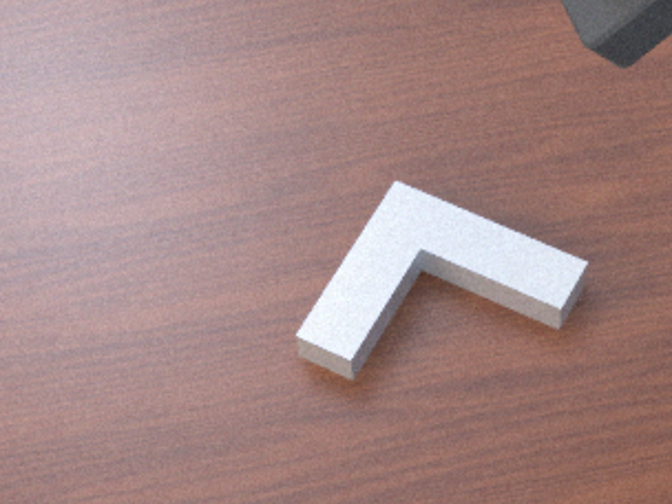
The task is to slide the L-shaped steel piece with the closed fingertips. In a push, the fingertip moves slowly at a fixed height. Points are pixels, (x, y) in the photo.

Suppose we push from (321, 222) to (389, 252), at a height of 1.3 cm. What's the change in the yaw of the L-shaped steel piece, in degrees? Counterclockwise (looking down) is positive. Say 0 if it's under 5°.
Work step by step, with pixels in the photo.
In the photo, it goes mostly right.
The center of mass is at (430, 273). Projected to the push's height, it's at (430, 268).
The push's line passes through the center of mass.
Pushing right, through the center of mass, slides it with almost no turn.
Answer: 0
